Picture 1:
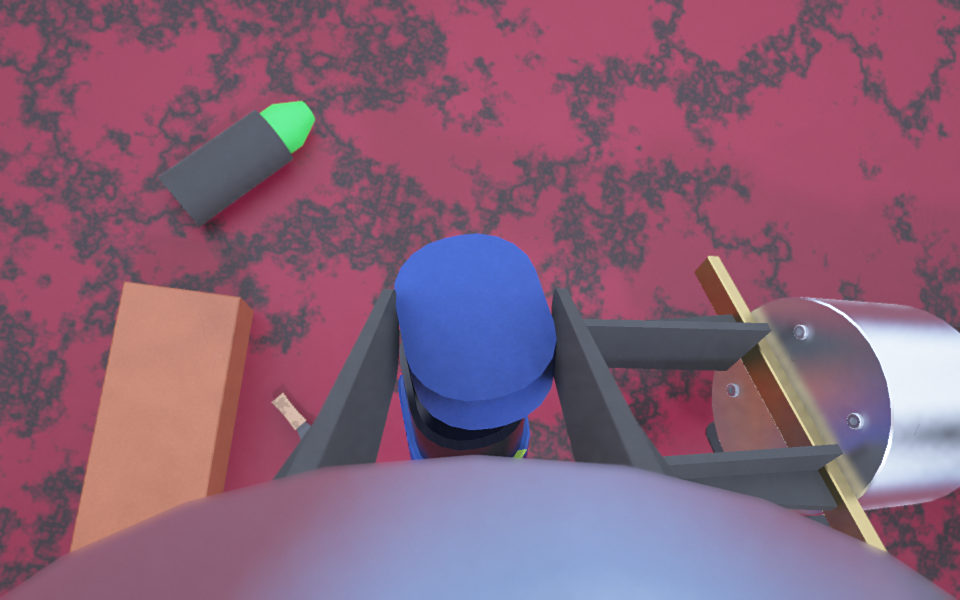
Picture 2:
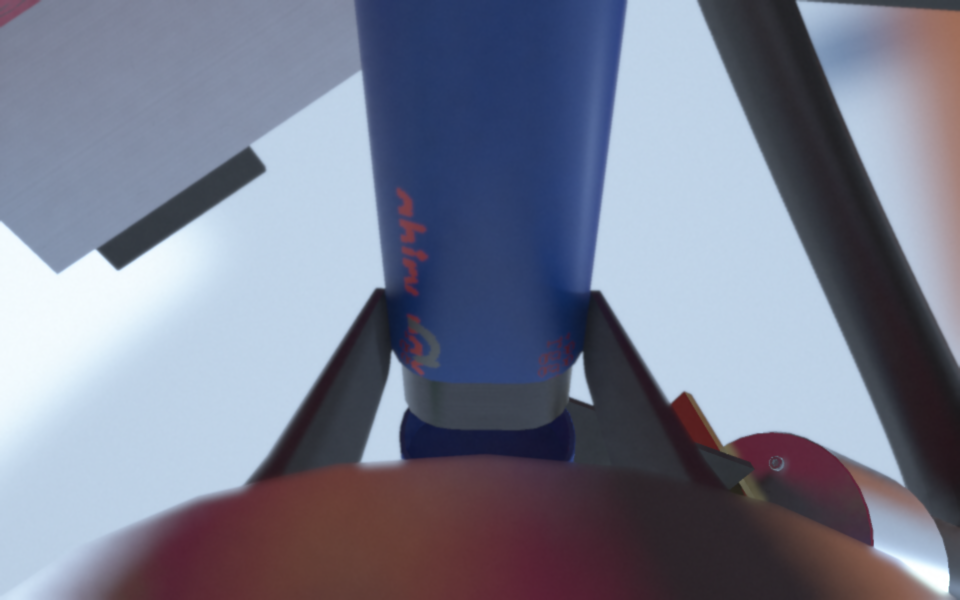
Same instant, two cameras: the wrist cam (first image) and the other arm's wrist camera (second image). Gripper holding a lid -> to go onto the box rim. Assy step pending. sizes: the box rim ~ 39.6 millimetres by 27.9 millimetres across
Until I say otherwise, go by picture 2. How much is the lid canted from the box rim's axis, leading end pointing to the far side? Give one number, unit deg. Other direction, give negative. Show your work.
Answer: Leading end at (487, 431)
10 mm back along its center line: (486, 455)
If it were straight, that would be at (487, 457)
The difference has a component of 1.8 px to the far side
At about 3.14 px/mm, that's 1.8 / 3.14 = 0.6 mm
Its rear end leans asin(0.6 / 10) = 3° that way, so its leading end points to the near side
So: -3

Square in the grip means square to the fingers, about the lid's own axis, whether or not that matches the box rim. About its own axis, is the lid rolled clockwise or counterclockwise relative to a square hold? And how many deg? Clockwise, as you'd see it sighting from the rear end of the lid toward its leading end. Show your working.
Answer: Across its leading end, its midline runs from (399, 430) to (575, 432)
Square in the fingers, that would run from (399, 446) to (571, 417)
So it's rolled about 12° counterclockwise
So: 12° counterclockwise

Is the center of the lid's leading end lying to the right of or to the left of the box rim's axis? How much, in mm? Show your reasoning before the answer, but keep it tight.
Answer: Leading end at (487, 431), box rim at (486, 384)
Gap along the axis ≈ 13.0 mm
Pushed straight on, it lands at (487, 395)
Its miss has a component of 1.2 px right
Scale that way ≈ 4.2 px/mm
Offset = 1.2 / 4.2 = 0.3 mm
So: 0.3 mm right

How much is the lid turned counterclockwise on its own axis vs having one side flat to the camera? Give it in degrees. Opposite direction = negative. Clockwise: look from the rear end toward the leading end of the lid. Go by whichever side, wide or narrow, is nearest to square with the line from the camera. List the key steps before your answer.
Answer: Across its leading end, its midline runs from (399, 430) to (575, 432)
Square to the camera, that would run from (399, 427) to (575, 435)
So it's rolled about 3° clockwise
So: -3

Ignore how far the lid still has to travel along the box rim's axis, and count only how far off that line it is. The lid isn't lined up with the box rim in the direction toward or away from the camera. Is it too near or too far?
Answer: Too near

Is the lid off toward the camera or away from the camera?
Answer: toward the camera

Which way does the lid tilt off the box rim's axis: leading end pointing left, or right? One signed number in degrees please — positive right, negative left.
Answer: 1
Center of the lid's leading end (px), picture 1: (476, 343)
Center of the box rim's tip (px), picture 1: (461, 374)
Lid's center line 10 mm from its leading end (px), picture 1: (473, 318)
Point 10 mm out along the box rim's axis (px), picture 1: (460, 352)
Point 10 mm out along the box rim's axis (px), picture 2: (486, 412)
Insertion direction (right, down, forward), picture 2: [0.00, -0.77, -0.64]
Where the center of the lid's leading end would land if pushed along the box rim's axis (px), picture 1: (476, 372)
